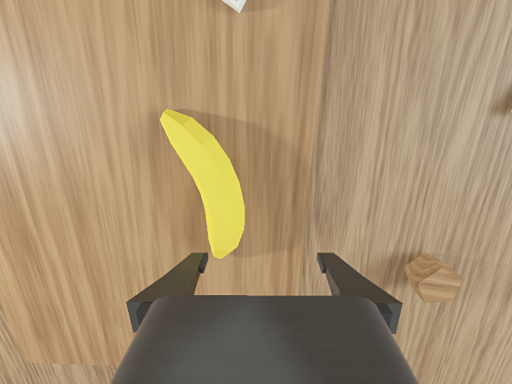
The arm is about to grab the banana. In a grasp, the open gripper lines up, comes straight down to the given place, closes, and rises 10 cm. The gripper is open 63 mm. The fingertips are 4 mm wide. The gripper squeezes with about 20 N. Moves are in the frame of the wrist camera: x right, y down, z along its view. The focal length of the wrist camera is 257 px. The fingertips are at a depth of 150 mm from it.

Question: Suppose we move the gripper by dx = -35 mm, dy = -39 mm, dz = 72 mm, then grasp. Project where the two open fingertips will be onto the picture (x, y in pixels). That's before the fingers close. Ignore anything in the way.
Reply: (183, 189) and (255, 189)

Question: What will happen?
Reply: It's held firmly, and lifts cleanly.

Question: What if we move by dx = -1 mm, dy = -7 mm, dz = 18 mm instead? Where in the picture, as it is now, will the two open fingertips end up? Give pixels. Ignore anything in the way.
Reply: (211, 238) and (308, 238)

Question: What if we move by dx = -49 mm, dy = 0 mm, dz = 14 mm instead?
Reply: (135, 250) and (233, 250)

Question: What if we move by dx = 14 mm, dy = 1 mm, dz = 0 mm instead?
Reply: (233, 256) and (341, 256)

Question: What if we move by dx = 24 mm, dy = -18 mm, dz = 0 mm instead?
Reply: (249, 224) and (358, 223)
